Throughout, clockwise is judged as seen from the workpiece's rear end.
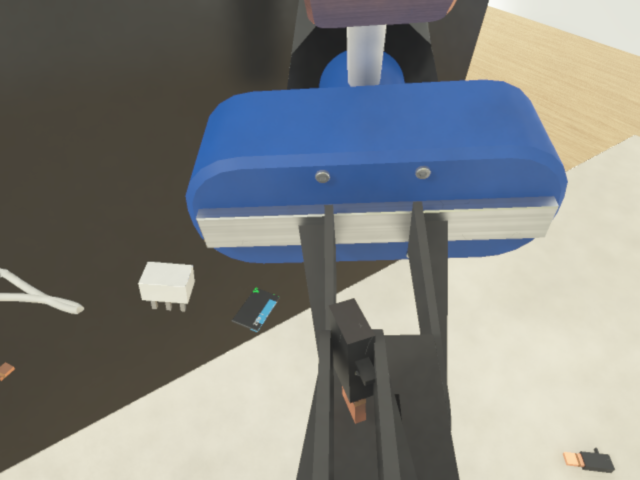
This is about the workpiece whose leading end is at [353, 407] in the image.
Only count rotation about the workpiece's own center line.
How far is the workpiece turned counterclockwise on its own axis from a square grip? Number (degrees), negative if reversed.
21
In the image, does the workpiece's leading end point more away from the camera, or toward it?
away
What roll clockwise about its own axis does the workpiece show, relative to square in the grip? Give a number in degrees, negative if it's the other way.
-21
